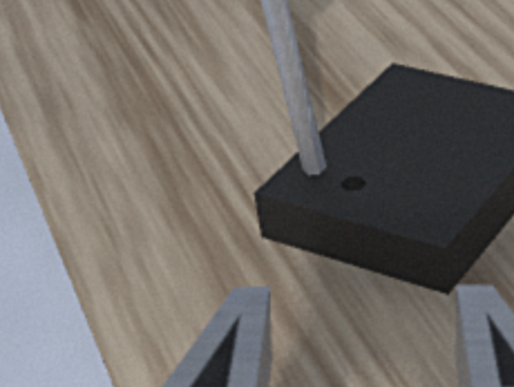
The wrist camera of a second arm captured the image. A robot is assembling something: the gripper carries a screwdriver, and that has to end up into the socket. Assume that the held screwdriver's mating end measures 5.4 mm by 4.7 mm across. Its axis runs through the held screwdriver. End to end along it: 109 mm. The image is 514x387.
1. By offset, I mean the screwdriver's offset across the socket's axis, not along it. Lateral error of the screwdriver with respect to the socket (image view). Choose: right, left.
Left
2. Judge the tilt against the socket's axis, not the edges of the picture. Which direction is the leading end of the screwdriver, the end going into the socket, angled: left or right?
right
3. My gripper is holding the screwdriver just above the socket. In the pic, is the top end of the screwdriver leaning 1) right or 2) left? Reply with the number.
2
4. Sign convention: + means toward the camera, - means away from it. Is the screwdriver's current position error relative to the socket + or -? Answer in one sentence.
The error is -.
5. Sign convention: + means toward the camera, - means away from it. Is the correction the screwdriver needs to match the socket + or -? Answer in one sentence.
The correction is +.
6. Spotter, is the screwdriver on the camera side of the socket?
No
